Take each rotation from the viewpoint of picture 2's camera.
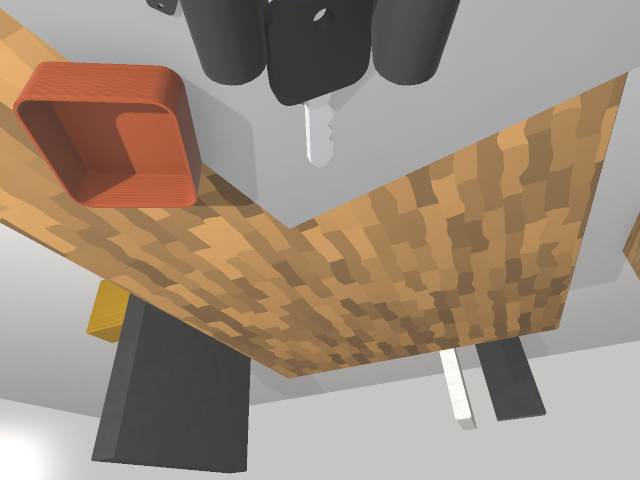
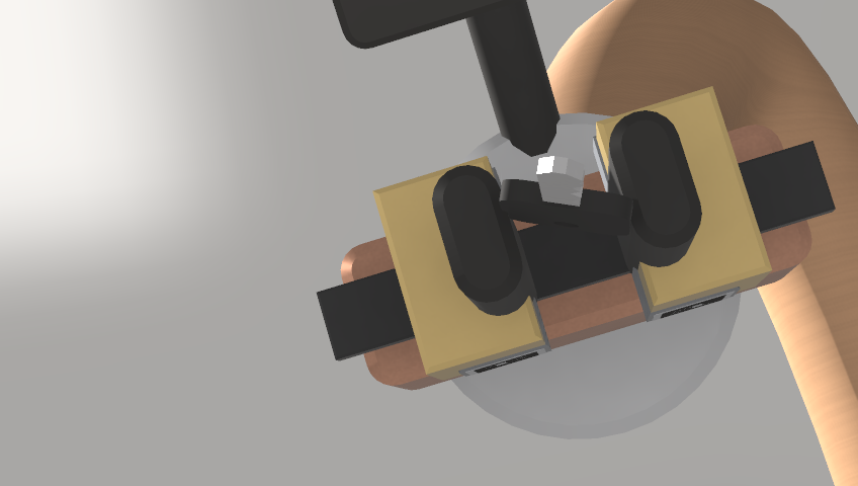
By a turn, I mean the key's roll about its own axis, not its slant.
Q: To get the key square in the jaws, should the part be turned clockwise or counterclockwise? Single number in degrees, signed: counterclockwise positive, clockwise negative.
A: 26
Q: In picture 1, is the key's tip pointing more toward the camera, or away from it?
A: away
